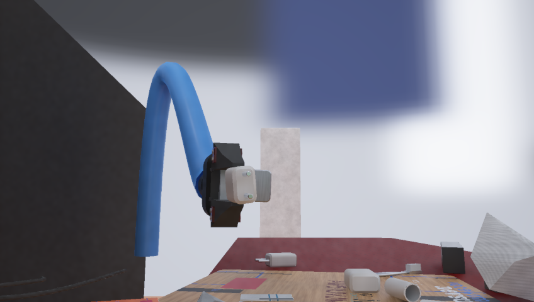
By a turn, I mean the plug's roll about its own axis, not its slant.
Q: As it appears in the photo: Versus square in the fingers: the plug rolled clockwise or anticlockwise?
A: Anticlockwise
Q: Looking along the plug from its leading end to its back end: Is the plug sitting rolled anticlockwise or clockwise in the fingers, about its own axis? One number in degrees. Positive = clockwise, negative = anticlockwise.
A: -6
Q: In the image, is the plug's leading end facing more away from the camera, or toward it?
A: Toward
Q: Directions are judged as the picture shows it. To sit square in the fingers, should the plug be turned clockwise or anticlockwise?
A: Clockwise
